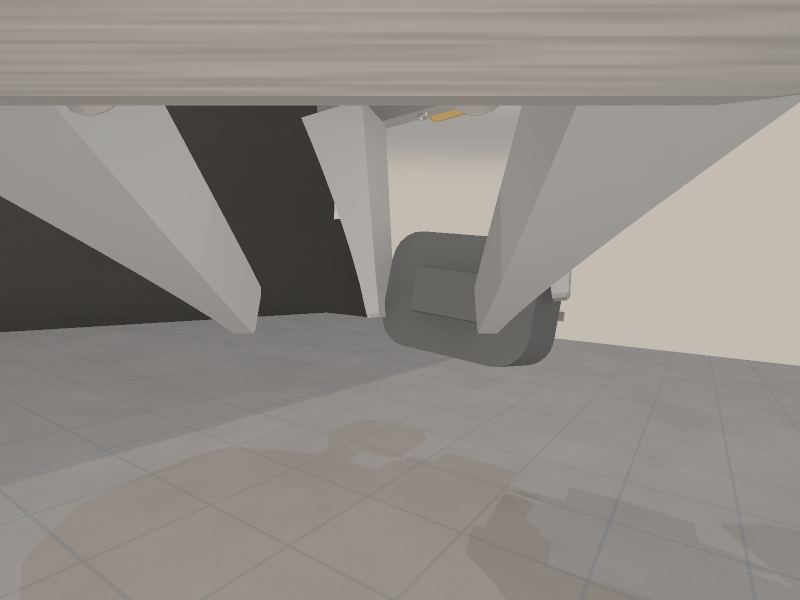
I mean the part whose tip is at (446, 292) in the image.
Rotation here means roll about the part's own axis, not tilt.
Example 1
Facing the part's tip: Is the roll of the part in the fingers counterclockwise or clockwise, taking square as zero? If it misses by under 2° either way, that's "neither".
clockwise
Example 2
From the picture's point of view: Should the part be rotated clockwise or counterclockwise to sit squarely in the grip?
counterclockwise
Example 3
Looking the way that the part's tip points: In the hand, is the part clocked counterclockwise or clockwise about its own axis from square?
counterclockwise
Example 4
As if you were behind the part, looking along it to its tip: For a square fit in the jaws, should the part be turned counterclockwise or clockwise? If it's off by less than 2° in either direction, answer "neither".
clockwise
